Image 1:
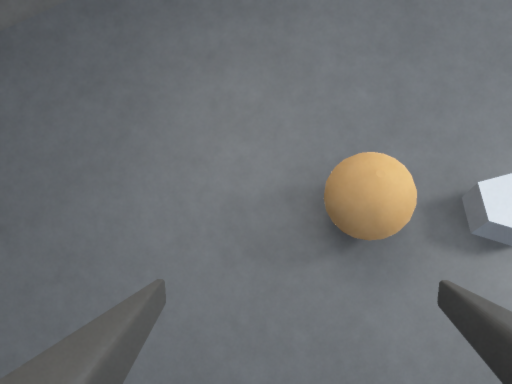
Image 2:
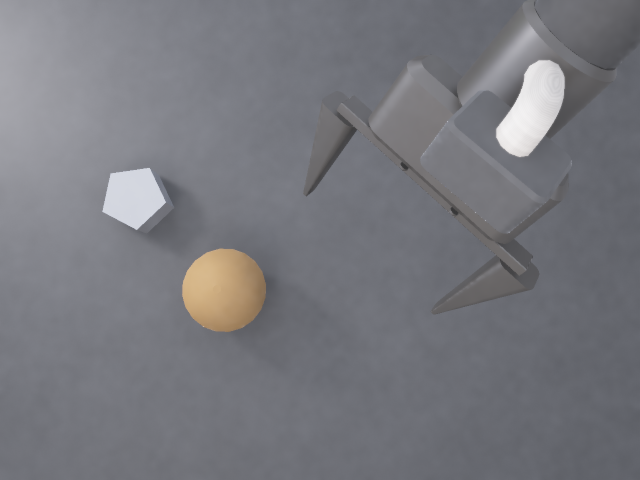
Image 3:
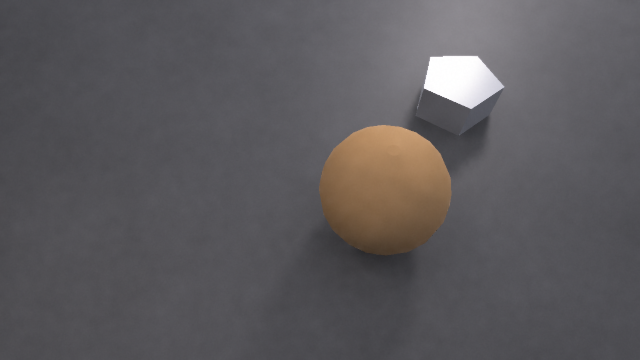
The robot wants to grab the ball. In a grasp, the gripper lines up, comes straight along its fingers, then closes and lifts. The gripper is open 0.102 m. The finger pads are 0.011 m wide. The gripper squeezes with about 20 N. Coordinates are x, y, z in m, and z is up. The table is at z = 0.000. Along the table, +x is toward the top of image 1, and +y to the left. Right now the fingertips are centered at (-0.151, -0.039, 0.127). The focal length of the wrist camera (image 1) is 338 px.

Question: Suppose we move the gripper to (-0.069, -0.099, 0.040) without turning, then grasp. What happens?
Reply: It's held firmly, and lifts cleanly.

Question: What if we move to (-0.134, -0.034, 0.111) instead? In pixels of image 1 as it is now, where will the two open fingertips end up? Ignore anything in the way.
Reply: (169, 260) and (401, 261)
